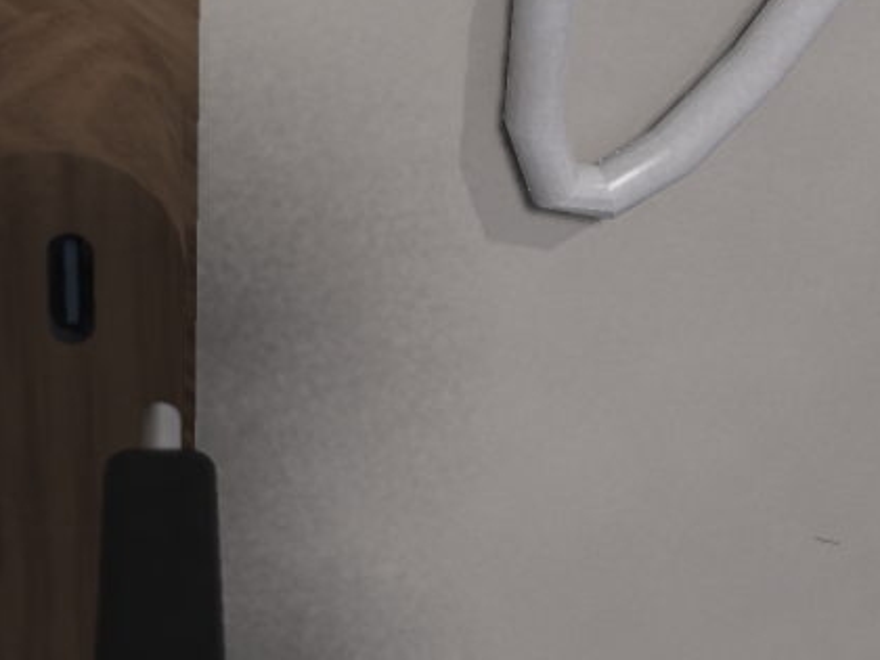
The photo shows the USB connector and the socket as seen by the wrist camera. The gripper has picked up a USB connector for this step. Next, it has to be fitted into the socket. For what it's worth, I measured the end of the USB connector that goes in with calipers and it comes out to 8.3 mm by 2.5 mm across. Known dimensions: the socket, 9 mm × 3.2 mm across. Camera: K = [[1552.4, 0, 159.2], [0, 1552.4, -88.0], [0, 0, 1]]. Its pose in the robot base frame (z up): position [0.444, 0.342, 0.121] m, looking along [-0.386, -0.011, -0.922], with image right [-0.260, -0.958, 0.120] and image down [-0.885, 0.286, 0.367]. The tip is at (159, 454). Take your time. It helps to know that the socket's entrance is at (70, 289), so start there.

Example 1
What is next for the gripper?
Move the USB connector 6.3 mm left and 4.5 mm closer to the camera. Then push it straight in.
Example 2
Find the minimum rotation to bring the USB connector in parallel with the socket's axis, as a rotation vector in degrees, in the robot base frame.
[0, 0, 0]
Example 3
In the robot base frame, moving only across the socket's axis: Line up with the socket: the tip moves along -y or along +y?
+y
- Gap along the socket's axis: 10.6 mm
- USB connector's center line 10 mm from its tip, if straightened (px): (159, 577)
